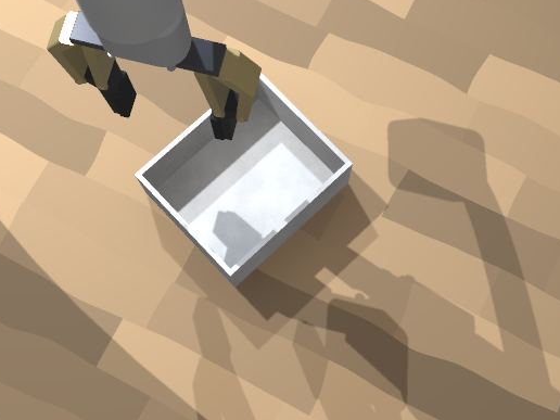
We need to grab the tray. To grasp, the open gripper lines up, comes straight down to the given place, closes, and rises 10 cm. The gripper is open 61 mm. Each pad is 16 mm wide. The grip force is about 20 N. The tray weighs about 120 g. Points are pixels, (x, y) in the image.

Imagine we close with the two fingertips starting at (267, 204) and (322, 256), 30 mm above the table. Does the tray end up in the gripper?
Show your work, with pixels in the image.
Way in: clear.
The fingers overlap it by 23 mm from their tips.
Width at the pads: 4 mm
Once gripped, the pads press on it head-on.
Weight: about 120 g
Center of mass: (246, 181), 53 mm horizontally from the middle of where it's gripped
The pads can hold that.
Answer: Yes
